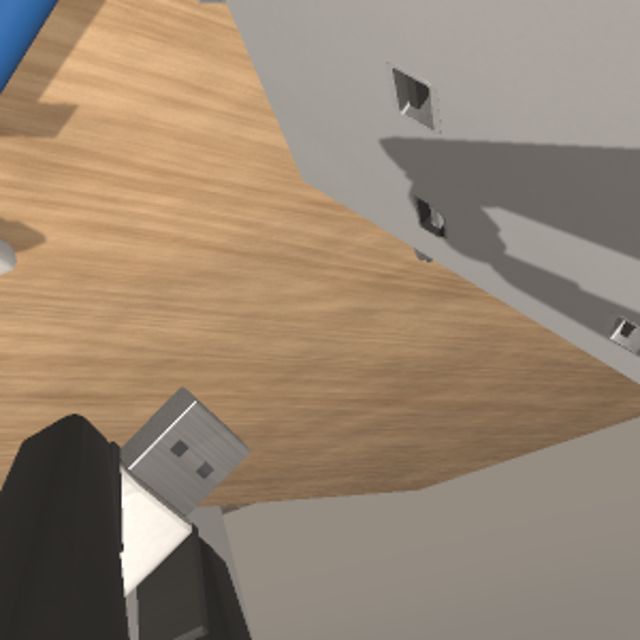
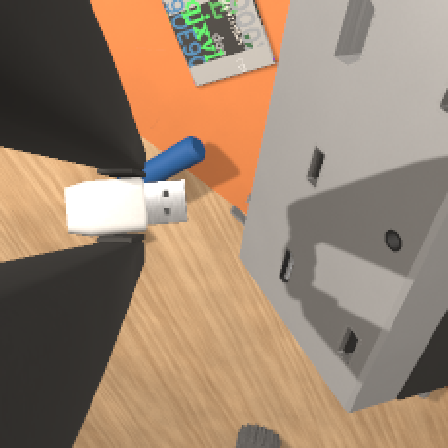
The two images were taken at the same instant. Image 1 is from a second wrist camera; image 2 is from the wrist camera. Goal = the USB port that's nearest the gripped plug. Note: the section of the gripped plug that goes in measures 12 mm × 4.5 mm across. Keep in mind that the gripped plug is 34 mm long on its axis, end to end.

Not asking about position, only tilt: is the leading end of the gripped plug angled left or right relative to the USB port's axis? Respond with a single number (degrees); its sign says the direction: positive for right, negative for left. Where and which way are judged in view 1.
9

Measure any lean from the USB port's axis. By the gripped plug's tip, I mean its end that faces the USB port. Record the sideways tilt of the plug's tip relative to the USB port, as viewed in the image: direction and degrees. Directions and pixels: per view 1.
Right, 9°

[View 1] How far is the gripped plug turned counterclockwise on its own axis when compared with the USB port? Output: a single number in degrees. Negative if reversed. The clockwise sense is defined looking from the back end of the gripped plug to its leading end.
37

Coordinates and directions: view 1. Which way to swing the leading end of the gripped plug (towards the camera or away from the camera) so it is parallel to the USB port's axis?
Away

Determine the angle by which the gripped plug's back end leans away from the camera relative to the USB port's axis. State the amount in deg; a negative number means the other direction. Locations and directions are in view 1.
3

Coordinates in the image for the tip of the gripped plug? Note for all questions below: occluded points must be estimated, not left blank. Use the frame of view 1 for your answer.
(217,419)

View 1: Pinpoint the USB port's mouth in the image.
(414,99)

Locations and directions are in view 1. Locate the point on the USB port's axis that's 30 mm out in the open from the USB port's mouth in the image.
(267,302)

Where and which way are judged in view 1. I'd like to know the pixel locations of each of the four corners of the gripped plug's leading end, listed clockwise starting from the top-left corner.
(181,384), (238,436), (252,452), (195,400)

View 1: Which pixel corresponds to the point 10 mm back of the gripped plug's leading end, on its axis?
(161,475)

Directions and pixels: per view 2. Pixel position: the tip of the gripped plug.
(184,200)

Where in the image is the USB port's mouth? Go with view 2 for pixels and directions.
(315,167)

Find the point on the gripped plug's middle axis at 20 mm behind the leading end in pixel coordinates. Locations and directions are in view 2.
(115,206)

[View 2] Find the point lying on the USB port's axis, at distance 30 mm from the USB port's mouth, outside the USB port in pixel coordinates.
(227,183)

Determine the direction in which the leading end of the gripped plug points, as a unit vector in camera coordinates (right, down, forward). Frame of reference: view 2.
[0.99, -0.08, 0.08]

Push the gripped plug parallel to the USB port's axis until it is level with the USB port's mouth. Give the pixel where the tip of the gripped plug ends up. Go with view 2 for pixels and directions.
(322,174)

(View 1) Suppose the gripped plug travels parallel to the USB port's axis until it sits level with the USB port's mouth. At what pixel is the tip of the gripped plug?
(440,114)
